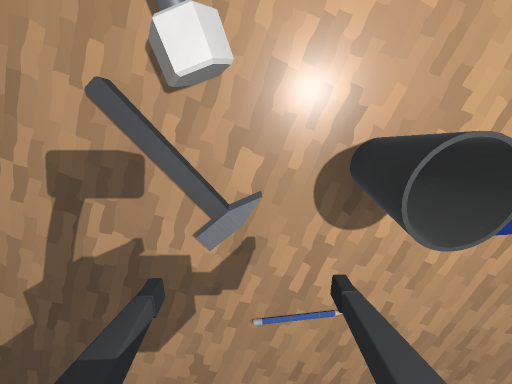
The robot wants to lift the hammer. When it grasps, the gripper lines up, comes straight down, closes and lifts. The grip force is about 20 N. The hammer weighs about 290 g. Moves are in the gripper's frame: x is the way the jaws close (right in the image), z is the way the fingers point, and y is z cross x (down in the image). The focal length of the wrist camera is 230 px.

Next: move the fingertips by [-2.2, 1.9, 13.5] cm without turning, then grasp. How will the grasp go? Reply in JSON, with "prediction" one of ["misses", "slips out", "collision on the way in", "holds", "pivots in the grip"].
{"prediction": "holds"}

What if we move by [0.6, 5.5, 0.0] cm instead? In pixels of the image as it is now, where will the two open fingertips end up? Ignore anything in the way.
[184, 357] and [331, 353]

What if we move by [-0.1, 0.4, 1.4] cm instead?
[171, 277] and [320, 274]
